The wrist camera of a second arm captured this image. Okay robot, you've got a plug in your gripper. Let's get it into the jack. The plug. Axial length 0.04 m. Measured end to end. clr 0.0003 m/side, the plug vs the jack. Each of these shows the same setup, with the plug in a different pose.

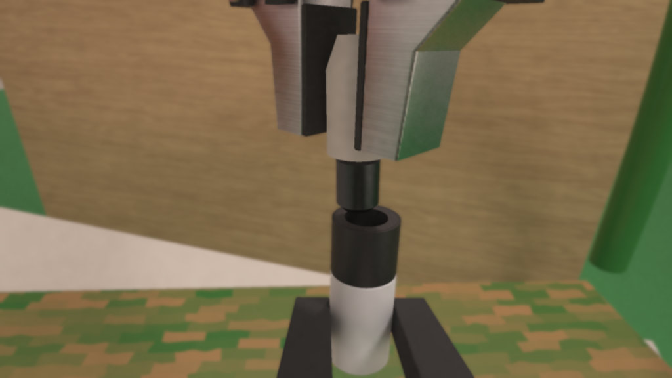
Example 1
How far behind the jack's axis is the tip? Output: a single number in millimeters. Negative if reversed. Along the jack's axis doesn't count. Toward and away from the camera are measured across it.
-0.9
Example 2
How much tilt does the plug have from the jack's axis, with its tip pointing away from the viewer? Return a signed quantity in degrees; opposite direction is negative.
+1

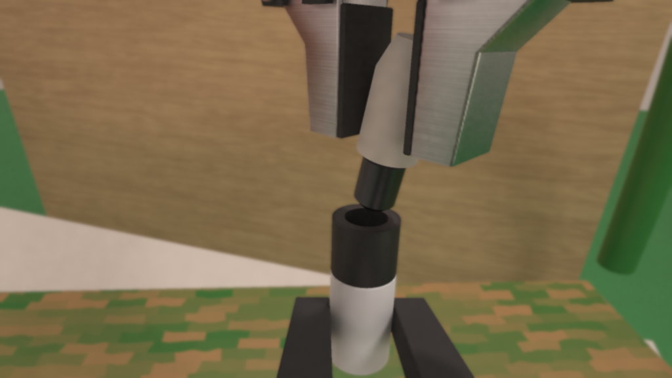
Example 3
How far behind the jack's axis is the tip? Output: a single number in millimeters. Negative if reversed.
+0.7
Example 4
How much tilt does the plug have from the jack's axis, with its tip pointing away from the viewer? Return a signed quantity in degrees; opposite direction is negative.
+8

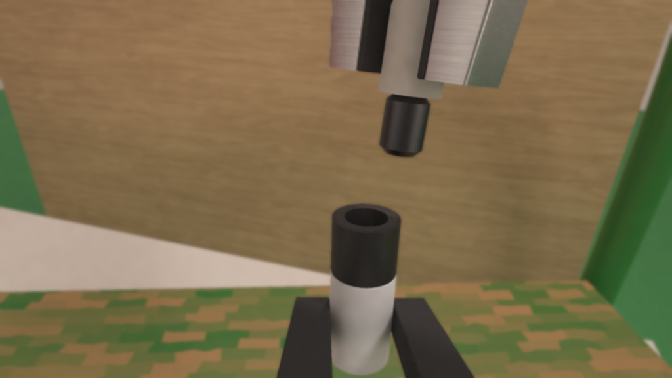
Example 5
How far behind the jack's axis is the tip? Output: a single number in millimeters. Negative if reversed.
+3.4
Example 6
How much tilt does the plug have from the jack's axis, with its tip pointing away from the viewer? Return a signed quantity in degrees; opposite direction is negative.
-4

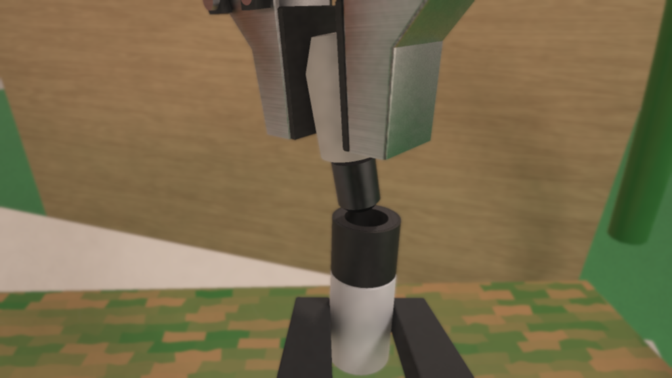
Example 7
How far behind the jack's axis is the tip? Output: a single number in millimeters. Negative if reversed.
-1.9
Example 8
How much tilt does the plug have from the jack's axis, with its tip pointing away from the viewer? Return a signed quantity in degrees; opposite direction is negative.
+3

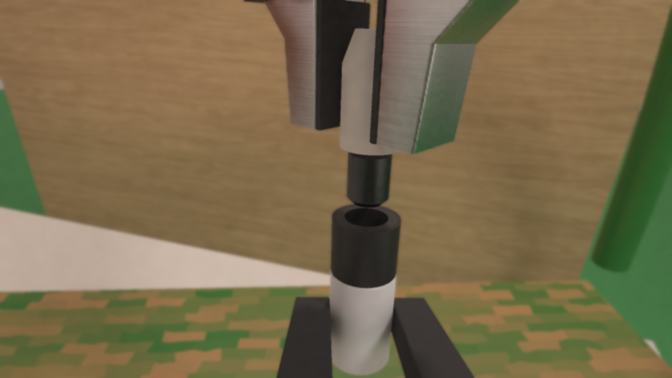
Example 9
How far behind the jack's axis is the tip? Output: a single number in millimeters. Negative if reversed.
0.0
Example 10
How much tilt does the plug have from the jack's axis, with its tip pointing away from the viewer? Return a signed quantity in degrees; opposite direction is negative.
0
